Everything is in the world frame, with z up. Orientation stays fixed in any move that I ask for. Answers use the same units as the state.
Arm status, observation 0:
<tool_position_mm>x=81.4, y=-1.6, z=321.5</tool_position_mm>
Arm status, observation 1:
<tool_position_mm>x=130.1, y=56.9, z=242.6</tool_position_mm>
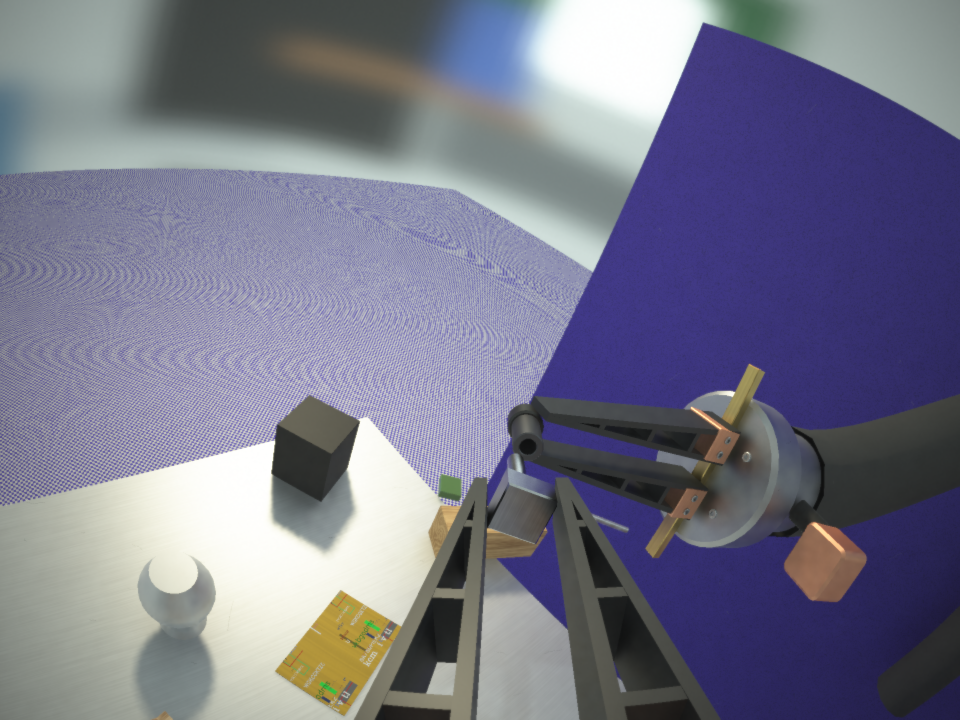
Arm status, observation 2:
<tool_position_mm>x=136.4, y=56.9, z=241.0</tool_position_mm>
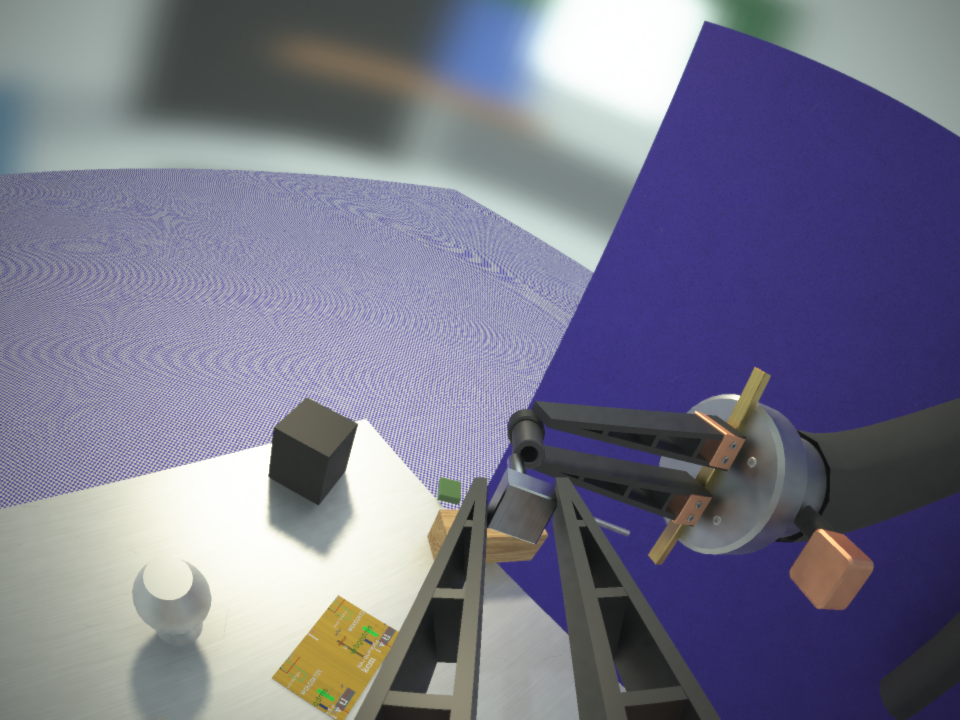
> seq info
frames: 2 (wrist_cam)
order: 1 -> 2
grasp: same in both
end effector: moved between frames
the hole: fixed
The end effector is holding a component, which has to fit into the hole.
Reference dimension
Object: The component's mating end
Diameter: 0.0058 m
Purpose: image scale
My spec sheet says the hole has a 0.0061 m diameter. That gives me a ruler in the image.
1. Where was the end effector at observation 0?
x=81.4, y=-1.6, z=321.5
